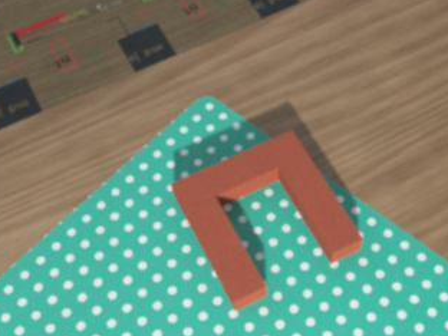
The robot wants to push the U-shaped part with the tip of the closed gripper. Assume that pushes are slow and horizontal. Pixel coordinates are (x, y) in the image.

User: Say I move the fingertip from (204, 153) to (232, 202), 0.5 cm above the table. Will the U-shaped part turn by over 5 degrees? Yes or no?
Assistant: Yes
